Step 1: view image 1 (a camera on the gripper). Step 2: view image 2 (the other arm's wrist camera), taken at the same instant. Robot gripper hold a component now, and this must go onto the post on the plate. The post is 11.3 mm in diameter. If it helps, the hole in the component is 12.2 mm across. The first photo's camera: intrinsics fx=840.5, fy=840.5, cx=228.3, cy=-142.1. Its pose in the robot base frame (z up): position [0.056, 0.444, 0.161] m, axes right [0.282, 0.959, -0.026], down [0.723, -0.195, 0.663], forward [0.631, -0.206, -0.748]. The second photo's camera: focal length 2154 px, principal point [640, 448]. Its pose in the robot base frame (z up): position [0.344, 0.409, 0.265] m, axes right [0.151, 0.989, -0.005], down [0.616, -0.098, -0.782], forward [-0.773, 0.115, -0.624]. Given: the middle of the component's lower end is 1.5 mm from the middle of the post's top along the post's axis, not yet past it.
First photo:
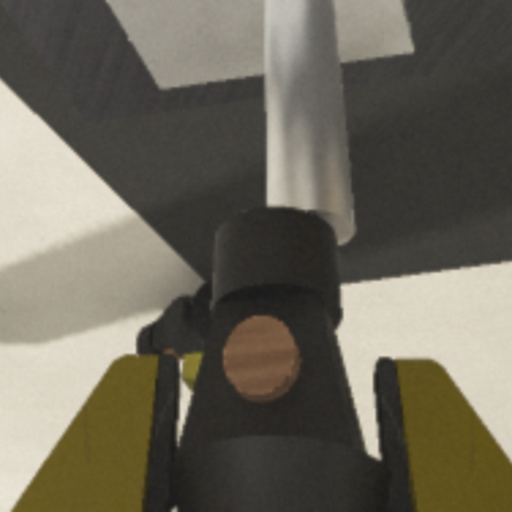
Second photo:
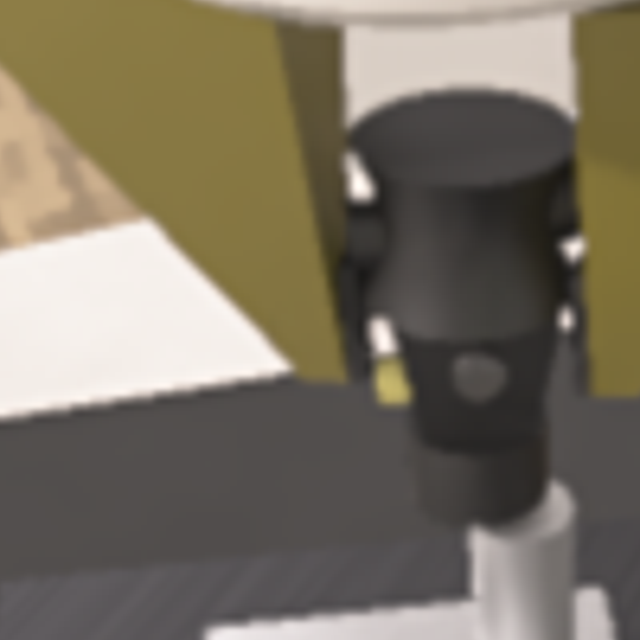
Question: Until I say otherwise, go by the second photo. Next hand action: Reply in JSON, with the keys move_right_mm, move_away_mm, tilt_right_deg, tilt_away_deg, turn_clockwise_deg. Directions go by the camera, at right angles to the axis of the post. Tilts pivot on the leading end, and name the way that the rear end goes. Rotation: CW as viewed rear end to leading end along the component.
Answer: {"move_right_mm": 4.3, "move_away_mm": -1.8, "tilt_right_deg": -1, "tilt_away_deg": -5, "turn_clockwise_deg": 0}
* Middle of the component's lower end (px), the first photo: [275, 238]
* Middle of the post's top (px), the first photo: [310, 230]
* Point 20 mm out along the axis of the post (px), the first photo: [319, 409]
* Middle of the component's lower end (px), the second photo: [480, 489]
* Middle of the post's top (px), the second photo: [520, 508]
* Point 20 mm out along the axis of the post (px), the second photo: [513, 362]
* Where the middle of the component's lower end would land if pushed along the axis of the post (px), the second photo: [481, 499]
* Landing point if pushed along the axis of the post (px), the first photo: [275, 227]

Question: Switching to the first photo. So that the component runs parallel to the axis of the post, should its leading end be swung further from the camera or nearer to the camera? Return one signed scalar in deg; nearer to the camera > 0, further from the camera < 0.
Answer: +5.1
